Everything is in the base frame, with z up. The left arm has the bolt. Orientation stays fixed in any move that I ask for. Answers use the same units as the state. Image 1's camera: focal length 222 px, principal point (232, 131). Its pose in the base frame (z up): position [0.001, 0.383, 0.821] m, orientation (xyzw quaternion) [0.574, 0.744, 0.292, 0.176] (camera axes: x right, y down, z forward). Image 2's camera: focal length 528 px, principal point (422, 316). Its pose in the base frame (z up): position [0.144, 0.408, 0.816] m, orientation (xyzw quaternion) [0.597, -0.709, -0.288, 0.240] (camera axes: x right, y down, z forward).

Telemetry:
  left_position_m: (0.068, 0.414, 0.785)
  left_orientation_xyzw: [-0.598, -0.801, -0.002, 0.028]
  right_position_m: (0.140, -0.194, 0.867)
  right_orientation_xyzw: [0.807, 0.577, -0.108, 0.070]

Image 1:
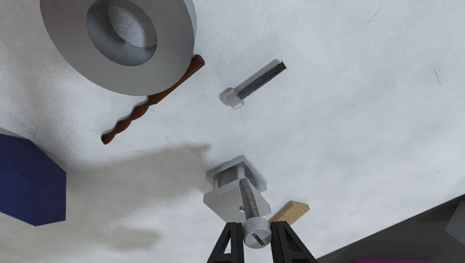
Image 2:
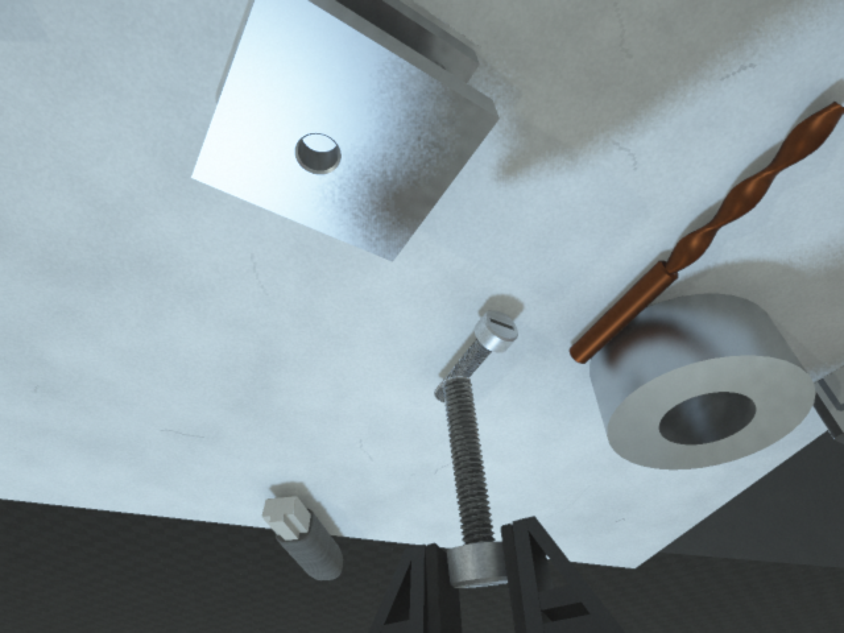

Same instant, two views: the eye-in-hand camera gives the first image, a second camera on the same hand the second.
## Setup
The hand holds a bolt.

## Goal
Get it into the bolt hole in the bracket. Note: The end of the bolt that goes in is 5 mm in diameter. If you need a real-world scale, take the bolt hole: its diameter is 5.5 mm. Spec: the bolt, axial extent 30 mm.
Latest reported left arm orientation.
[-0.598, -0.801, -0.002, 0.028]
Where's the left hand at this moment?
(0.068, 0.414, 0.785)
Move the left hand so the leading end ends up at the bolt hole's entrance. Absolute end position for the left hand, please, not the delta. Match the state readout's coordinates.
(0.106, 0.428, 0.774)
